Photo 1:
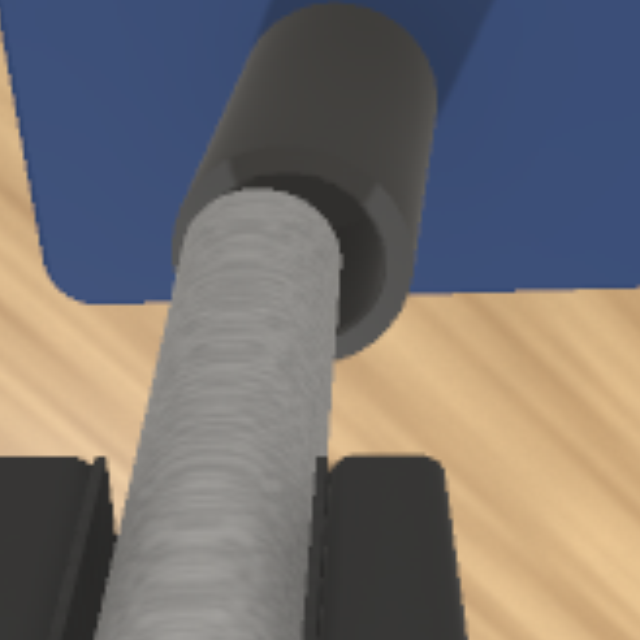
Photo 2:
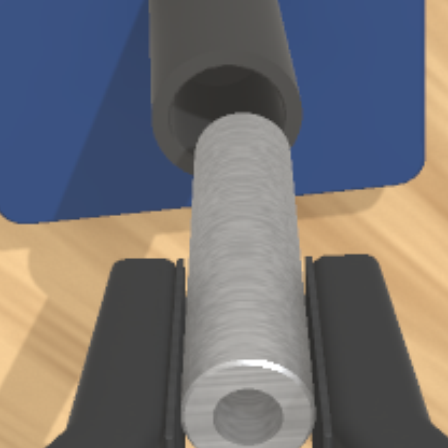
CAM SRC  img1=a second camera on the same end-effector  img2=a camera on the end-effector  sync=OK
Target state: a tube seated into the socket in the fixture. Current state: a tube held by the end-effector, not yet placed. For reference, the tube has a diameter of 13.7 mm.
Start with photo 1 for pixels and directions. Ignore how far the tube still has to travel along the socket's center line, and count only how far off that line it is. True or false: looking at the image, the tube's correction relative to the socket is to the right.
True
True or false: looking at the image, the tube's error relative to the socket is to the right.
False
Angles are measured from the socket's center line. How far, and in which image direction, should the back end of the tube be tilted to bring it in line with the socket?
5° to the left
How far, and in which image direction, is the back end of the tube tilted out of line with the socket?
5° to the right
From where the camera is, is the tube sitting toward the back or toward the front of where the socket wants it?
front
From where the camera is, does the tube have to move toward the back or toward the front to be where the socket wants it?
back
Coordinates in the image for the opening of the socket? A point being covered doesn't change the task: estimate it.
(292, 259)
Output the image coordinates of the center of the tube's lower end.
(261, 259)
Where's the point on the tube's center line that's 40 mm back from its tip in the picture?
(218, 555)
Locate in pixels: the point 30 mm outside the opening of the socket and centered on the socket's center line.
(243, 428)
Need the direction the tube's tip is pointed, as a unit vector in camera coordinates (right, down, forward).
[0.00, -0.55, 0.84]
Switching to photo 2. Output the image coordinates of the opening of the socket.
(227, 117)
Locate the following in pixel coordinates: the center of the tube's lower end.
(242, 156)
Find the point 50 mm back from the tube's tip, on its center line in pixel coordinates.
(246, 361)
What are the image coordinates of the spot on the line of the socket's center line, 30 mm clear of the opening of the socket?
(242, 234)
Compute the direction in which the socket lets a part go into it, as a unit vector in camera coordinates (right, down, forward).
[-0.06, -0.52, 0.85]
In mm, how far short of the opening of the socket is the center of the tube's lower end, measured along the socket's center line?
6.3 mm
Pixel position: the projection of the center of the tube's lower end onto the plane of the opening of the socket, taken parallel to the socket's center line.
(239, 134)
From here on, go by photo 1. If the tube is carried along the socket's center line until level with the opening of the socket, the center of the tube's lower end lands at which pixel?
(271, 229)
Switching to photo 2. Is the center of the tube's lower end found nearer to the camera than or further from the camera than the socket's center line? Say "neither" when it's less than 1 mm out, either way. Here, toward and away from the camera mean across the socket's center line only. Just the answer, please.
further
